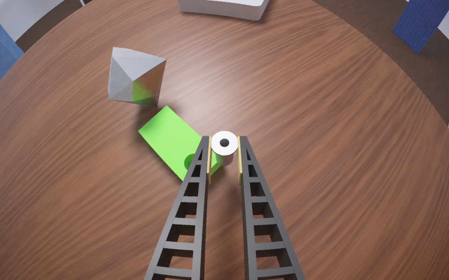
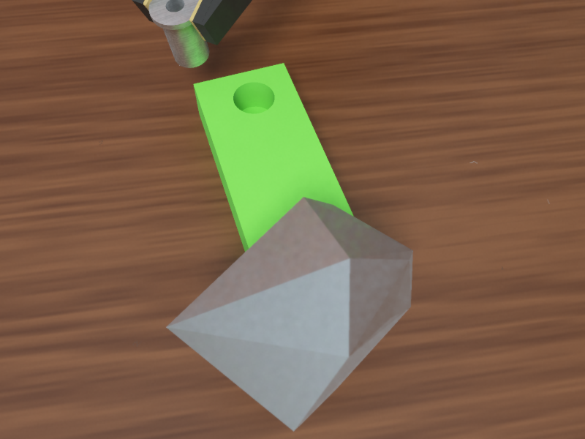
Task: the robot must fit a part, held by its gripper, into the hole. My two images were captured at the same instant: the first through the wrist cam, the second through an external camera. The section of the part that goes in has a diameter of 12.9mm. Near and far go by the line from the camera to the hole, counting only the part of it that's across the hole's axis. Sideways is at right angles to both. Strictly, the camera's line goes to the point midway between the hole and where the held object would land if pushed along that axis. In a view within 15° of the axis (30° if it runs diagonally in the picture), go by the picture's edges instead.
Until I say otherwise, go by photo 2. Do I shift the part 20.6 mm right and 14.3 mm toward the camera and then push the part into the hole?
Not yet. Swing the part's top 6° right and 4° away from the camera, pivoting on its tip. Then make that move, and push it straight in.
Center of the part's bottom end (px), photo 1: (224, 157)
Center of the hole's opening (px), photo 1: (193, 162)
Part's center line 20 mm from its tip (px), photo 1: (224, 144)
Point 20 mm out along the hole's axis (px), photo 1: (187, 154)
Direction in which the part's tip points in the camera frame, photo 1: [0.00, 0.49, 0.87]
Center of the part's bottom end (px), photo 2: (191, 53)
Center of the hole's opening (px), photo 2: (253, 97)
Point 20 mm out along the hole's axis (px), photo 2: (251, 57)
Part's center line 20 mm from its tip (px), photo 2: (177, 11)
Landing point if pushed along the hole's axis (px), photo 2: (195, 74)
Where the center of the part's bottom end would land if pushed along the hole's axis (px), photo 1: (225, 161)
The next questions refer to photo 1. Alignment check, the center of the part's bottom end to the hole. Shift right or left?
Left
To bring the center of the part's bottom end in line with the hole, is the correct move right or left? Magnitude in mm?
Left, 23.3 mm
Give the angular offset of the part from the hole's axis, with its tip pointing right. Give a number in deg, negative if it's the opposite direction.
-5
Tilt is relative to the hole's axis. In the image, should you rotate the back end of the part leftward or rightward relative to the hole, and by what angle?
Leftward, 5°
